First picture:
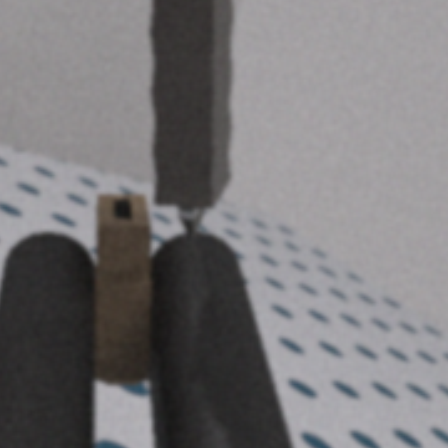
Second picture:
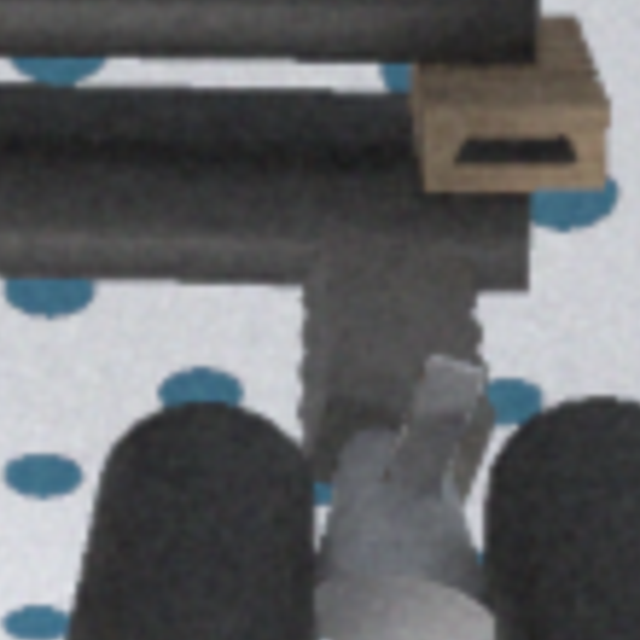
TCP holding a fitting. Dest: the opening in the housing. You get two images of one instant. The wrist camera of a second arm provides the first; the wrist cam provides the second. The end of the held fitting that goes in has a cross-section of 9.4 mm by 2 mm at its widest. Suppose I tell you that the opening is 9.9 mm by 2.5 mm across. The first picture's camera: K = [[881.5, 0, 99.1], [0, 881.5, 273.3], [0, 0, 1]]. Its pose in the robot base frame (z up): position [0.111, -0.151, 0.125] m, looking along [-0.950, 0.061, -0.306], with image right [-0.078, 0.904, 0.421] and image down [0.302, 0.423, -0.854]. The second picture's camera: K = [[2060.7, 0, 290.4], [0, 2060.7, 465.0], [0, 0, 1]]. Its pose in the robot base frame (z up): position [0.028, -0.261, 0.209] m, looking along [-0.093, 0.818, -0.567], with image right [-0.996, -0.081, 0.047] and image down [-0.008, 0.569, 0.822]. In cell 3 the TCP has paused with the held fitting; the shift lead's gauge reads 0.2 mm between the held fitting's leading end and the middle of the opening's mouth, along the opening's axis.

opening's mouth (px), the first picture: [122, 208]
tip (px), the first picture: [193, 232]
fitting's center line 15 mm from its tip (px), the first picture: [193, 112]
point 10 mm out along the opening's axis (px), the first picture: [123, 135]
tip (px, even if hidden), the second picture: [384, 254]
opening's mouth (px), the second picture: [516, 151]
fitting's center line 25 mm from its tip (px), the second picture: [392, 392]
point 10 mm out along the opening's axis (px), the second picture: [529, 202]
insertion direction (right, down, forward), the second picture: [0.00, -0.51, 0.86]
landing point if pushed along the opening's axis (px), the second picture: [384, 253]
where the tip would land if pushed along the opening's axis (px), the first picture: [193, 233]

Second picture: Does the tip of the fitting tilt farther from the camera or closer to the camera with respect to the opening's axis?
farther

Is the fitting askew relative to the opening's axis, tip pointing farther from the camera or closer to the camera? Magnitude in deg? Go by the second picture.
3° farther

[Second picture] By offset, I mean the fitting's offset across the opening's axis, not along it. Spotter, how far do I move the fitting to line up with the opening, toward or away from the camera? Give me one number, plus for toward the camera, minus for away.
+7 mm

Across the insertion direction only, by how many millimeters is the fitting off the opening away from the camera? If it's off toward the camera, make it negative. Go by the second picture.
+7 mm

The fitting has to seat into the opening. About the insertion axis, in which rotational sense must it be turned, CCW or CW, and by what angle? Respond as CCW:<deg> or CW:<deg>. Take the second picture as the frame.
CCW:18

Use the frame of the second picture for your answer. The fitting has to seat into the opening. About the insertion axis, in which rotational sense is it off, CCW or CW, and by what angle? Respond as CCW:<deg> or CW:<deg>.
CW:18

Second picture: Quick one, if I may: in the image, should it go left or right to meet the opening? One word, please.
right

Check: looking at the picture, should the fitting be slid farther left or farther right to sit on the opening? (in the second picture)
Farther right

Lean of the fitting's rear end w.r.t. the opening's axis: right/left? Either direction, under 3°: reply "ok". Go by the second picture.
ok

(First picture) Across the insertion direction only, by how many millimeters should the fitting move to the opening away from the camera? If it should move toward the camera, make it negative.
+10 mm

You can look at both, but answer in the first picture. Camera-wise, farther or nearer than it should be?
Nearer

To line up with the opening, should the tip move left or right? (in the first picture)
left

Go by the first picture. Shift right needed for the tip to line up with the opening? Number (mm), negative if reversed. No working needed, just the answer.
-9
